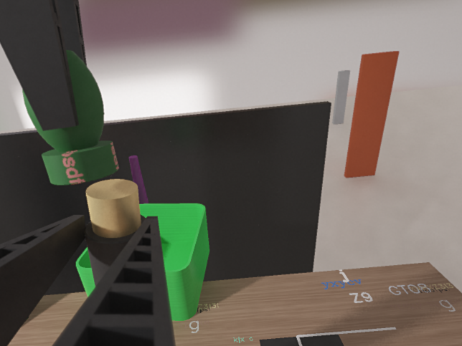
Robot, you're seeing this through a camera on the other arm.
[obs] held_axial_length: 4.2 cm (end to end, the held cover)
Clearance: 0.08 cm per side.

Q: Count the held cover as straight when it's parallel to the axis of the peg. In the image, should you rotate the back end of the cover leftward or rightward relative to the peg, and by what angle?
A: Rightward, 5.8°

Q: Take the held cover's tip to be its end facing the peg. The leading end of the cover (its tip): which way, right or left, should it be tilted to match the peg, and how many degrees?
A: Left, 5.8°

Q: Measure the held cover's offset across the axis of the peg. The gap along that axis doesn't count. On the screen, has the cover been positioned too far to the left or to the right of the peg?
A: It has been positioned too far to the left.

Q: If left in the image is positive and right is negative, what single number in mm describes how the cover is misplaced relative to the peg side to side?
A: +9 mm

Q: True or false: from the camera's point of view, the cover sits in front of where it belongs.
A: True

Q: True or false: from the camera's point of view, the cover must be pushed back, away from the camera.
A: True

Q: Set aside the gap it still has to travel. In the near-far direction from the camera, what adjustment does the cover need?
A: Move it farther from the camera.

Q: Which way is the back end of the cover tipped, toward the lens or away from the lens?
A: Away from the lens
